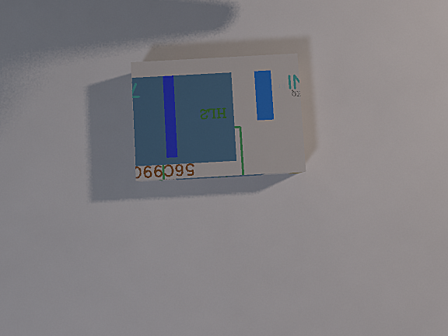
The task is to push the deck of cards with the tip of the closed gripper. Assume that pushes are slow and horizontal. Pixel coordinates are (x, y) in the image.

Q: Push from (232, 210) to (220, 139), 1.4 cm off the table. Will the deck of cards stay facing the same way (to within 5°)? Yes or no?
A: Yes
